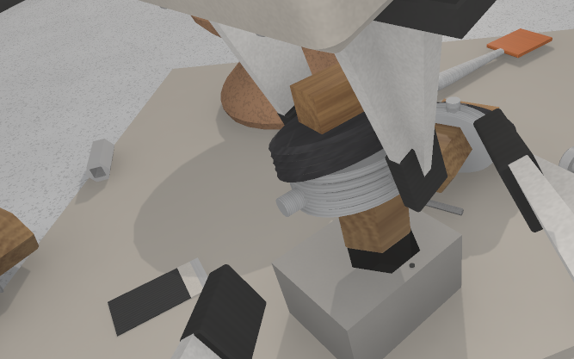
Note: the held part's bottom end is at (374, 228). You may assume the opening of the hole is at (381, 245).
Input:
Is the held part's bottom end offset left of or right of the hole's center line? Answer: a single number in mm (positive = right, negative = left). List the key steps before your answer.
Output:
Tip at (374, 228), hole at (381, 245)
Gap along the axis ≈ 10.1 mm
Pushed straight in, it lands at (377, 248)
Its miss has a component of 4.6 px left
Scale that way ≈ 2.71 px/mm
Offset = 4.6 / 2.71 = 1.7 mm
=> -1.7
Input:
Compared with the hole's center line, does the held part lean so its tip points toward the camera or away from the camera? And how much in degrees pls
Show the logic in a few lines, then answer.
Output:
If it were straight, the held part would be seen about 47° from end-on
It's seen about 47° from end-on
Its back end leans 47 - 47 = 0°
=> 0 deg
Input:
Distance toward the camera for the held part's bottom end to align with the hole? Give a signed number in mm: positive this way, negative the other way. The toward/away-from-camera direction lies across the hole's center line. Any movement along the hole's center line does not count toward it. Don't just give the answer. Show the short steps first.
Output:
Tip at (374, 228), hole at (381, 245)
Gap along the axis ≈ 10.1 mm
Pushed straight in, it lands at (377, 248)
Its miss has a component of 2.8 px toward the camera
Scale that way ≈ 1.94 px/mm
Offset = 2.8 / 1.94 = 1.4 mm
=> -1.4
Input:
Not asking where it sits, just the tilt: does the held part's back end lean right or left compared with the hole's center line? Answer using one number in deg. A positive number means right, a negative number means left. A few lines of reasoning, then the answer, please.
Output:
Tip at (374, 228)
50 mm back along its center line: (353, 101)
If it were straight, that would be at (355, 102)
The difference has a component of 1.9 px left
At about 3.48 px/mm, that's 1.9 / 3.48 = 0.5 mm
Its back end leans asin(0.5 / 50) = 1° that way, so its tip points right
=> -1
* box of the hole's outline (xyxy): [345, 220, 418, 272]
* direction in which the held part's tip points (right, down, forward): [0.12, 0.76, 0.64]
